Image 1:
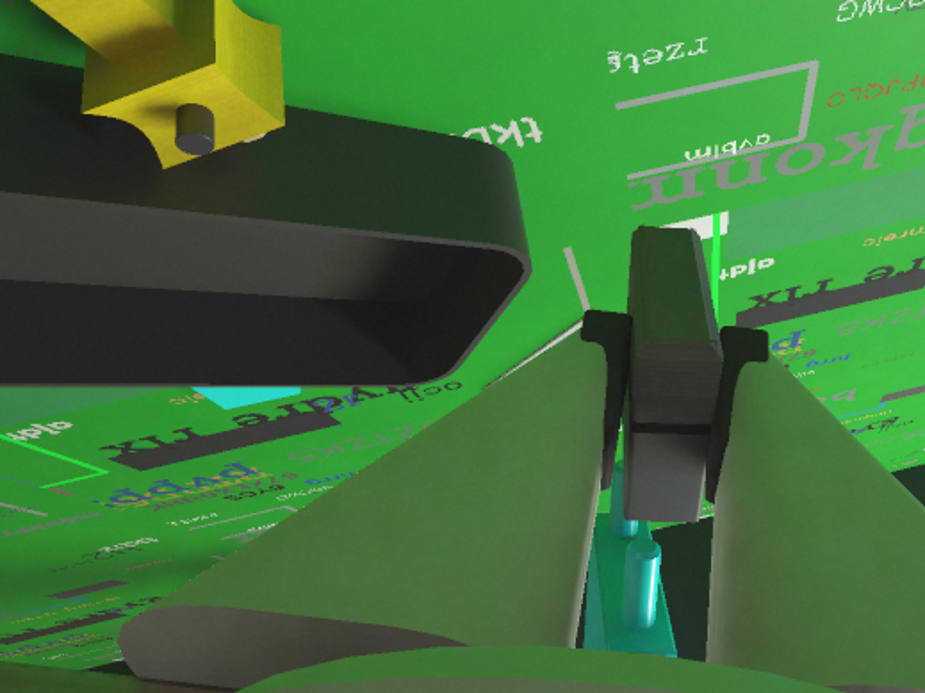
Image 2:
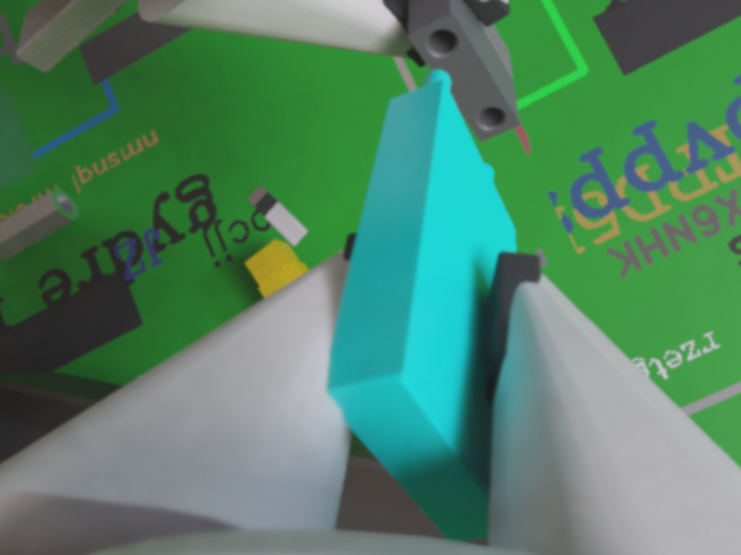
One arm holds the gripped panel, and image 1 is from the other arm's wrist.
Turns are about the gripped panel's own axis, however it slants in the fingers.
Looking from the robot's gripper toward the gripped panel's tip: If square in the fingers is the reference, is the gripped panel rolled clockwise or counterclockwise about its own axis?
counterclockwise

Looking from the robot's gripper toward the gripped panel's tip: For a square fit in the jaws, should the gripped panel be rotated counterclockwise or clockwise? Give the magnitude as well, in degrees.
clockwise, 29.6°

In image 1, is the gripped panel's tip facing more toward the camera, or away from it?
toward
